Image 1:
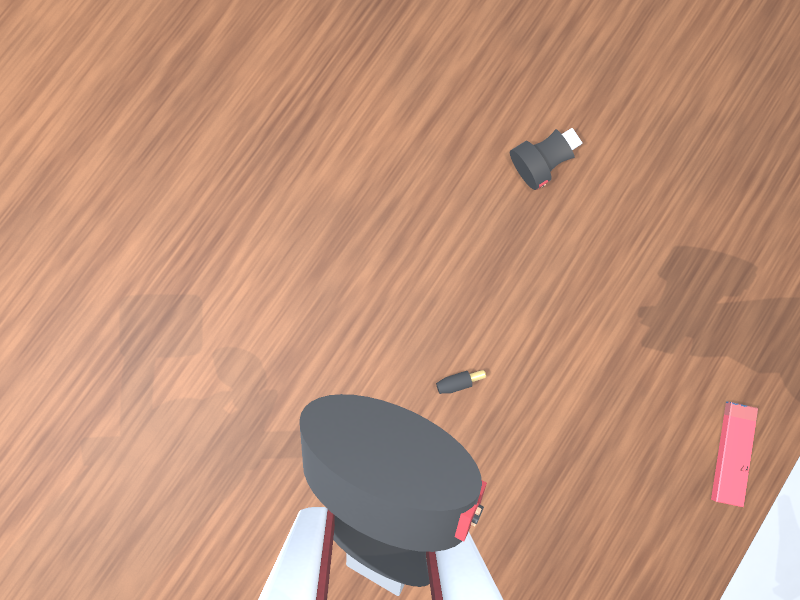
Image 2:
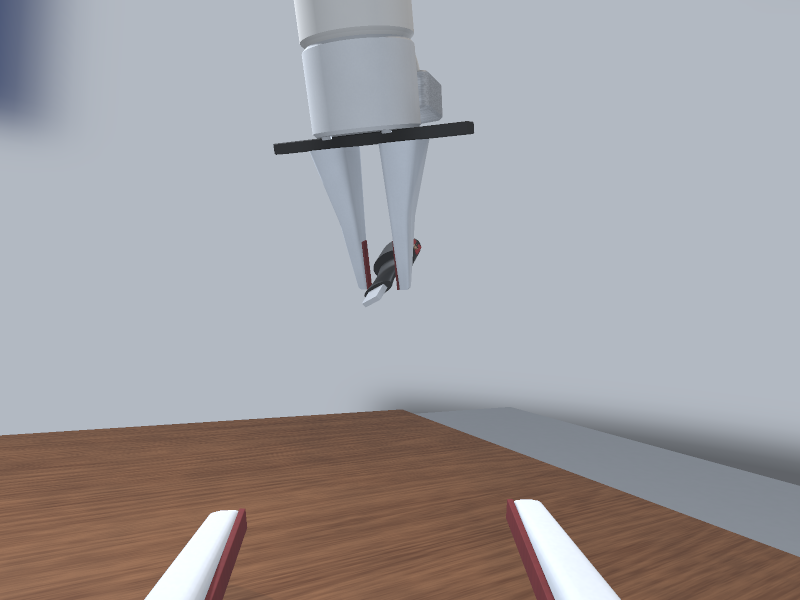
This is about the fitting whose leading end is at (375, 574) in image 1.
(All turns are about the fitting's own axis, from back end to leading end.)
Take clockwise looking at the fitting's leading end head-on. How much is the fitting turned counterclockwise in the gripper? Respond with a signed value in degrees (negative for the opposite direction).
31
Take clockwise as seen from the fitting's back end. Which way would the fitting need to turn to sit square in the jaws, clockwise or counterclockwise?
counterclockwise
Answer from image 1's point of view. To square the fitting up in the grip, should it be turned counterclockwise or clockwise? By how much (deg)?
counterclockwise, 31°
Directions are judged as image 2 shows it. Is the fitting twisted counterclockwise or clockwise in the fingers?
counterclockwise
